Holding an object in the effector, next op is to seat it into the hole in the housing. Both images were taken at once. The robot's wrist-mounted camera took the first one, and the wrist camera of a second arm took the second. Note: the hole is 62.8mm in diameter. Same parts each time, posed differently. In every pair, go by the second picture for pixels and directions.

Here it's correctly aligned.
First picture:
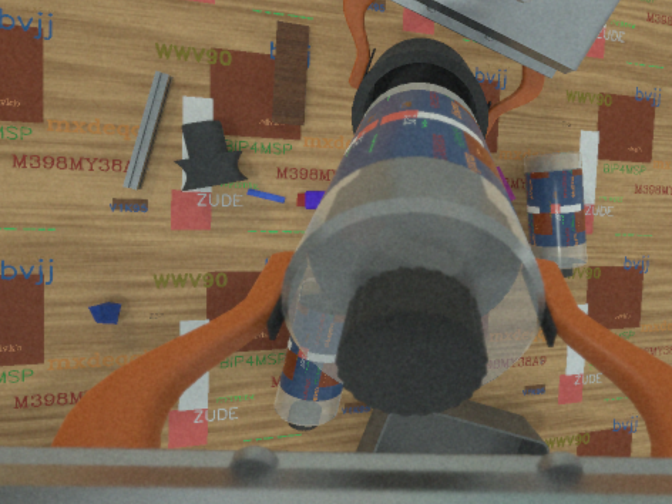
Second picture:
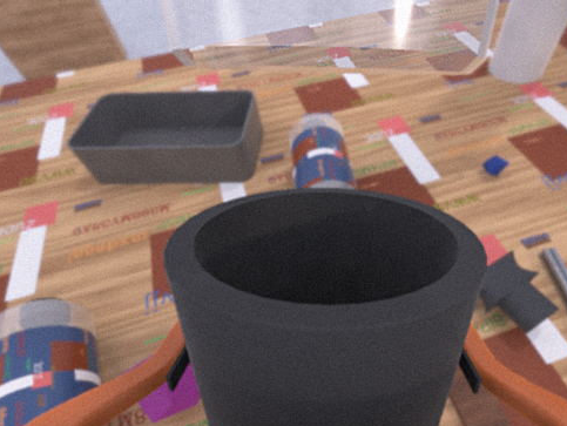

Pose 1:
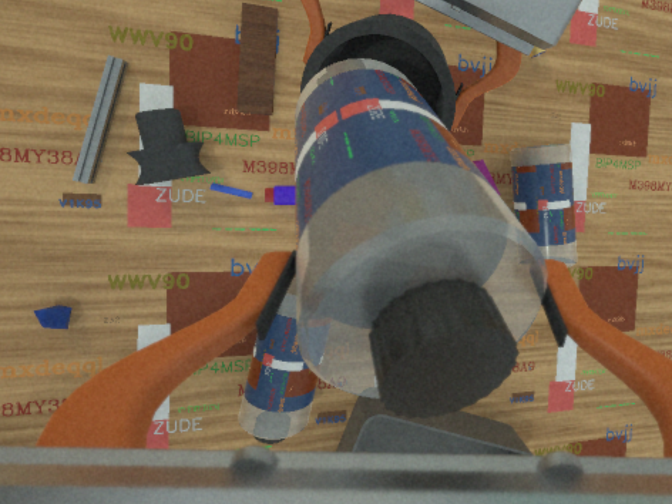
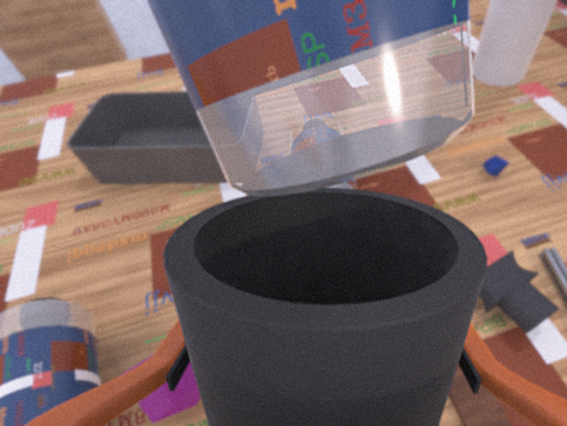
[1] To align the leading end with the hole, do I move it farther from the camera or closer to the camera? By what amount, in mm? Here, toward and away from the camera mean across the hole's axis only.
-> 6 mm closer
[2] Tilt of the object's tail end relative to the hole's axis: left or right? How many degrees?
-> 17° left
